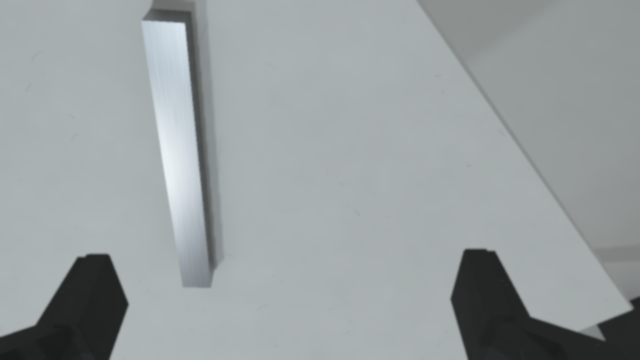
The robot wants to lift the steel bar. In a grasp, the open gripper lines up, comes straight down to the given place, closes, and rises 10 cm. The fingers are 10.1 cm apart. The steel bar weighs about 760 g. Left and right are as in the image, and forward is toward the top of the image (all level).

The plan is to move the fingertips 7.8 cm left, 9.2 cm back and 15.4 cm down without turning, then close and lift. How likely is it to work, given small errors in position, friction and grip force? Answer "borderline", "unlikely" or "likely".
unlikely

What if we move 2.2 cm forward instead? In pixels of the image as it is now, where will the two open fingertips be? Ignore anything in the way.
(99, 226) and (470, 221)

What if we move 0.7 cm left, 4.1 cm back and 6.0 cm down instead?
(168, 235) and (391, 232)
